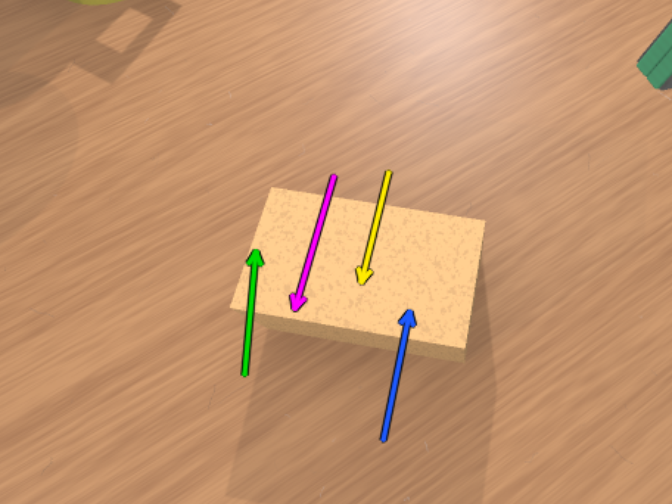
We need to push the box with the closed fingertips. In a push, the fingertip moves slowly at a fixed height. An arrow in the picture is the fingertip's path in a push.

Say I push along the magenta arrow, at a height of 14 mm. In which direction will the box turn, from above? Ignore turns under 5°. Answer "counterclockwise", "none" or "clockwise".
counterclockwise
